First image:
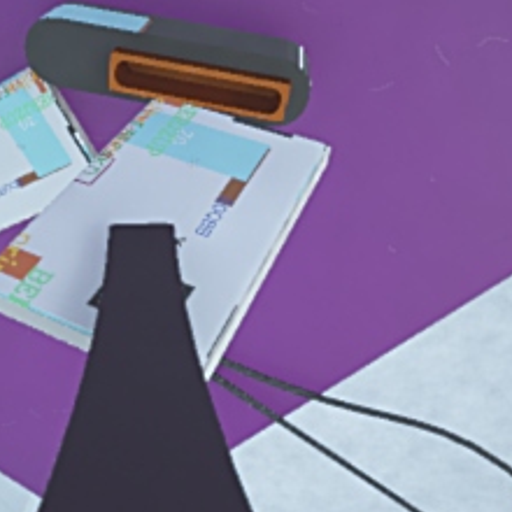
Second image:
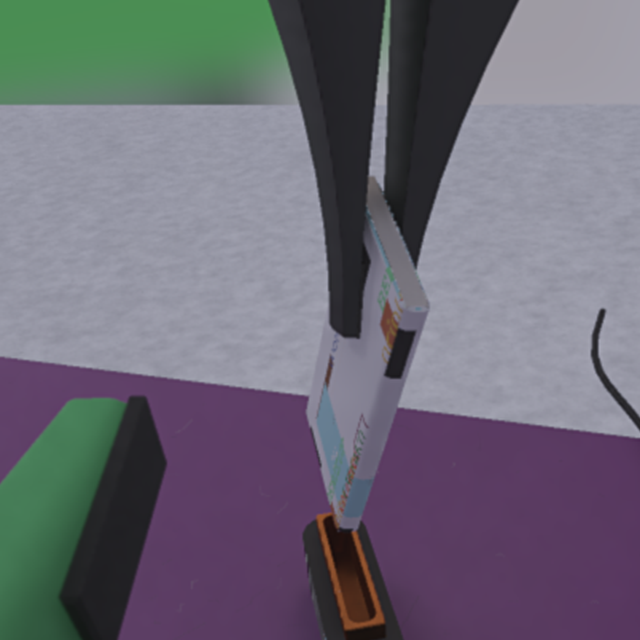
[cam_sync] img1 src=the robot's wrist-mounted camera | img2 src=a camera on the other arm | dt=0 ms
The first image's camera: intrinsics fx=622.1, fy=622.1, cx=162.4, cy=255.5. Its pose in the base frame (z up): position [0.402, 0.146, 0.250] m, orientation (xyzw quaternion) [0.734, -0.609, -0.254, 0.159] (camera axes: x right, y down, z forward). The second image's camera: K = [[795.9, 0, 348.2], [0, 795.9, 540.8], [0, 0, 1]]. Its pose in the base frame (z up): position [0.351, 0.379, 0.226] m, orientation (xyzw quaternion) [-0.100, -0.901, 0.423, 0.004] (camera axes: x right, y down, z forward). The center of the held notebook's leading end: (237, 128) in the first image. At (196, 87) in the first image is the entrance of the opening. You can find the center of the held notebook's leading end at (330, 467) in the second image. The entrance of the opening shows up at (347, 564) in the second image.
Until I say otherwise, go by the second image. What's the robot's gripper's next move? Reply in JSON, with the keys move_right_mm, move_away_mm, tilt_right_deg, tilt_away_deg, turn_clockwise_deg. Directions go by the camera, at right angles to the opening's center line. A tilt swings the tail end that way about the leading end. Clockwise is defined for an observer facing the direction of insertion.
{"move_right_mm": 2.3, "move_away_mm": -16.9, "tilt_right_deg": -14, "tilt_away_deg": 15, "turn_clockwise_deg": 3}
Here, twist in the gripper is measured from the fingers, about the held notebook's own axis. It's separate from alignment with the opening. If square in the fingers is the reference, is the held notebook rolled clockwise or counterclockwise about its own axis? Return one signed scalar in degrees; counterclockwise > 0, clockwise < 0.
0
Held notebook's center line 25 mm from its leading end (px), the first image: (203, 172)
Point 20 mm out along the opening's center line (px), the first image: (188, 107)
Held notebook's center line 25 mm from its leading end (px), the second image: (343, 417)
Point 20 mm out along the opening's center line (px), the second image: (343, 521)
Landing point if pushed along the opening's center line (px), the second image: (338, 535)
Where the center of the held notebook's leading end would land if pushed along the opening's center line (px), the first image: (244, 95)
